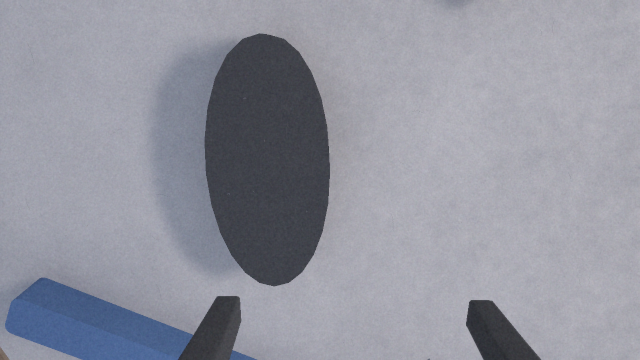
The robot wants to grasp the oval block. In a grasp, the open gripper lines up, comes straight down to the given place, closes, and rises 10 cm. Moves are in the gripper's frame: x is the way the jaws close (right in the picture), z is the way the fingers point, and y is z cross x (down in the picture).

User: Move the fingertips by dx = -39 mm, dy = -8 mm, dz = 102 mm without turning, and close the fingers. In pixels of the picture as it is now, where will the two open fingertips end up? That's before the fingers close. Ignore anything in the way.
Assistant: (205, 179) and (334, 180)

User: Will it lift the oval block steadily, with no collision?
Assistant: Yes.

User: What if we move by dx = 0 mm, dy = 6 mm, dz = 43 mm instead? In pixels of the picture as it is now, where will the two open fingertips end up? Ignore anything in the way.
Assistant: (262, 257) and (432, 260)

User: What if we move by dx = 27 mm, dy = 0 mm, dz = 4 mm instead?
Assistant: (327, 303) and (547, 306)

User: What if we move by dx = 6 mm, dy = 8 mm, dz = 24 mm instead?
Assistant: (271, 287) and (460, 290)
